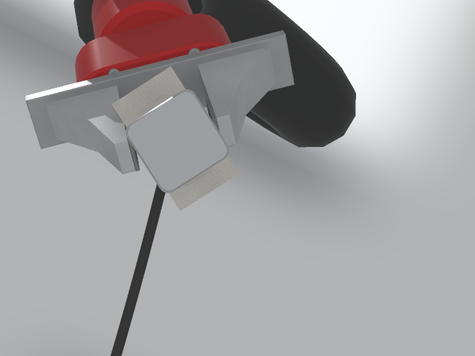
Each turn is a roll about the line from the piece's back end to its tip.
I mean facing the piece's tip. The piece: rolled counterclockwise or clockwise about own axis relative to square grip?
Counterclockwise
